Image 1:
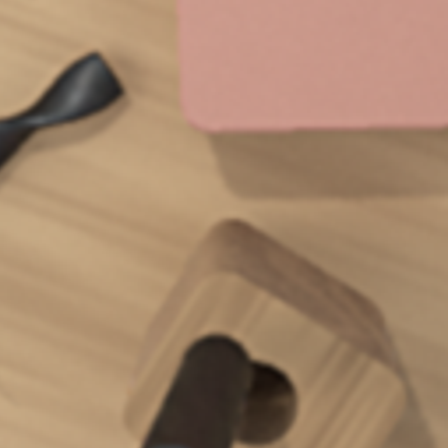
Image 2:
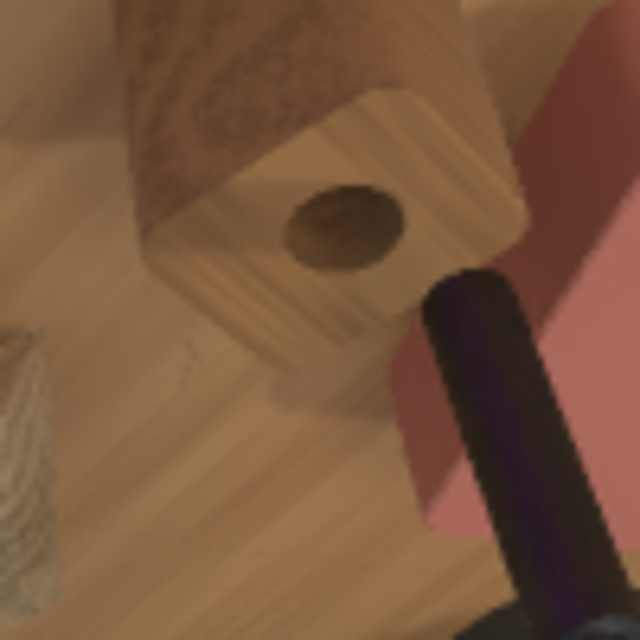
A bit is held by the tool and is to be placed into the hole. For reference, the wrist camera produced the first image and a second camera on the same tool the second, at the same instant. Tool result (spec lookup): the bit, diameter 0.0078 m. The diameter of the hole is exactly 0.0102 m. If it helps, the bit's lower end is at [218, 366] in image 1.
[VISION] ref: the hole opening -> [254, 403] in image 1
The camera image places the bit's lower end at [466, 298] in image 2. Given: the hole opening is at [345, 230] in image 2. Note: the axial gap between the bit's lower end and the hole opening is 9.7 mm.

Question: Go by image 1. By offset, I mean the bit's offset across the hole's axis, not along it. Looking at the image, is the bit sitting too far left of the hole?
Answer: Yes

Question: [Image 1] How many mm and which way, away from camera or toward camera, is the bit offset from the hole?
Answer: 6.9 mm toward the camera.

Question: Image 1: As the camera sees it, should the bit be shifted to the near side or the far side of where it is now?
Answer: the far side

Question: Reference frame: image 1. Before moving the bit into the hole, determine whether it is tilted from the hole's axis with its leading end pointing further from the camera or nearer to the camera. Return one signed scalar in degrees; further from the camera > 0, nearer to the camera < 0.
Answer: 0

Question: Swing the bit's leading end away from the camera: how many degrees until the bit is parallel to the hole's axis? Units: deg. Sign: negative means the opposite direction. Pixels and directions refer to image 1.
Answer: 0

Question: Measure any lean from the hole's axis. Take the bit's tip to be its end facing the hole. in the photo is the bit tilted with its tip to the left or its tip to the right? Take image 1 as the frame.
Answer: right
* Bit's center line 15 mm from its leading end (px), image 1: [201, 411]
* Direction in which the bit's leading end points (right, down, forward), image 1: [0.19, -0.08, 0.98]
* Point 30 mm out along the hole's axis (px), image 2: [417, 522]
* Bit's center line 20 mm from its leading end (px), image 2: [533, 483]
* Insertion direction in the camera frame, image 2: [-0.31, -0.70, 0.64]
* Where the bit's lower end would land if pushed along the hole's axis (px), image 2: [441, 213]
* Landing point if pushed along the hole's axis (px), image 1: [220, 341]
